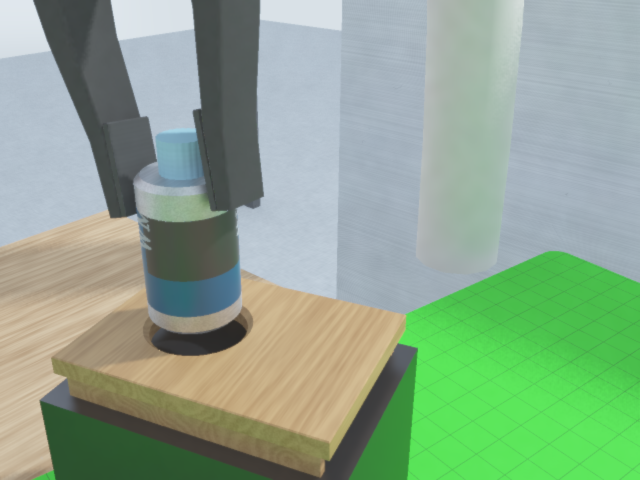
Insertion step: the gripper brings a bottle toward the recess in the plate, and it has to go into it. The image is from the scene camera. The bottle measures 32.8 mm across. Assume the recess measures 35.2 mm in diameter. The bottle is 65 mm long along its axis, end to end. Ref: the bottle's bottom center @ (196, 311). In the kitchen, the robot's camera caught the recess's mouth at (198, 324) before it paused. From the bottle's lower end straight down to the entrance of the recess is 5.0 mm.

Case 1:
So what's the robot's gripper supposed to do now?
It's lined up and straight, so guide it straight in.

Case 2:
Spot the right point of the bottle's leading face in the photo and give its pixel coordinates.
(236, 307)

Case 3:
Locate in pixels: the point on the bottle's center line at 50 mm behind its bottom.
(185, 180)

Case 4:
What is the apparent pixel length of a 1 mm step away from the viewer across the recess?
1.5

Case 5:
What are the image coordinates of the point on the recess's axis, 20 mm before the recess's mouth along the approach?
(194, 275)

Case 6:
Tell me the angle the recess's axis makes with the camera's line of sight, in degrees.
58°

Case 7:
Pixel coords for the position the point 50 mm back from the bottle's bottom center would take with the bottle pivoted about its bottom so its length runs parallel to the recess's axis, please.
(185, 180)

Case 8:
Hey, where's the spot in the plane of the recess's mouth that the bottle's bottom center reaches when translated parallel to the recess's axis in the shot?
(197, 323)
